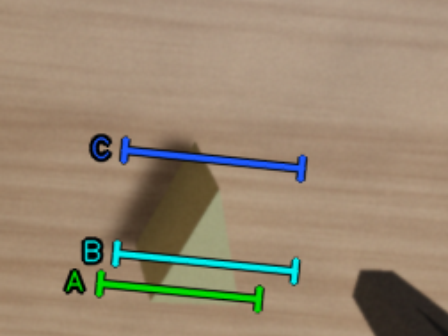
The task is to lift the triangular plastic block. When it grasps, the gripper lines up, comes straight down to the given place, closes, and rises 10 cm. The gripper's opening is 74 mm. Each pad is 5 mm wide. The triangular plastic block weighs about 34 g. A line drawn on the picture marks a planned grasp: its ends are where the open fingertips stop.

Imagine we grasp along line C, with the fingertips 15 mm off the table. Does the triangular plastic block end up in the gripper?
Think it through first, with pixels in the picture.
Open fingertips: (124, 150) and (301, 168)
Way in: clear.
The fingers overlap it by 18 mm from their tips.
Width at the pads: 1 mm
Once gripped, the pads press on it about 15° from head-on.
Weight: about 34 g
Center of mass: (191, 239), 40 mm horizontally from the middle of where it's gripped
The pads can hold that.
Answer: Yes
